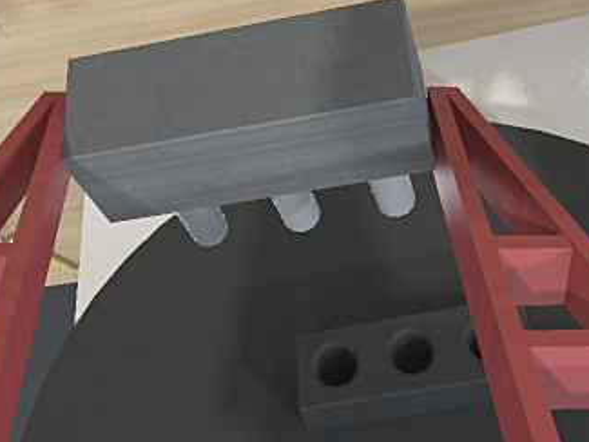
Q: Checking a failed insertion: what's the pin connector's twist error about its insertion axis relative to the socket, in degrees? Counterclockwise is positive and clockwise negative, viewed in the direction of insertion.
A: -2°

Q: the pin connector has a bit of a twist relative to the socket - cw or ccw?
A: cw

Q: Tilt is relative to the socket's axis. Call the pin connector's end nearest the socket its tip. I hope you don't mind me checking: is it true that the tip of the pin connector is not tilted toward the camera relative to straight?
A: Yes

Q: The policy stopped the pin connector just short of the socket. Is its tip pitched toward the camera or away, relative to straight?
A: Its tip is pitched away from the camera.

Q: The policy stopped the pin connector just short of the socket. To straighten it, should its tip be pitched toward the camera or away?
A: Its tip should be pitched toward the camera.

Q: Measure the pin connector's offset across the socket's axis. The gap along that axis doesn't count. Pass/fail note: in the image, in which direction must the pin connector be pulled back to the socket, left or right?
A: Right

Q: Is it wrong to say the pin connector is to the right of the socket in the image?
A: Yes

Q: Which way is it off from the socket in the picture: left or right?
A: Left
